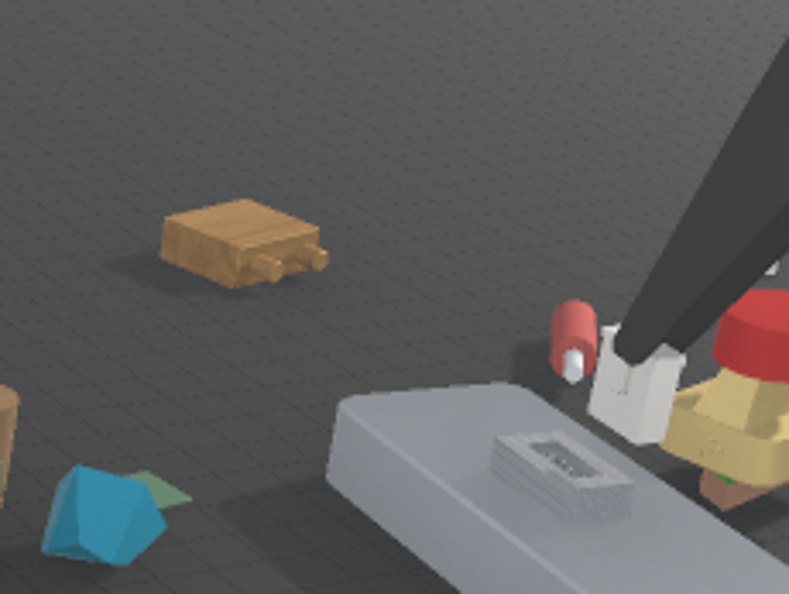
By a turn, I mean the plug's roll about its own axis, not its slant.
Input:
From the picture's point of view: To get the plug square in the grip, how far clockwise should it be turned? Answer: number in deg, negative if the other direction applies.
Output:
-28.1
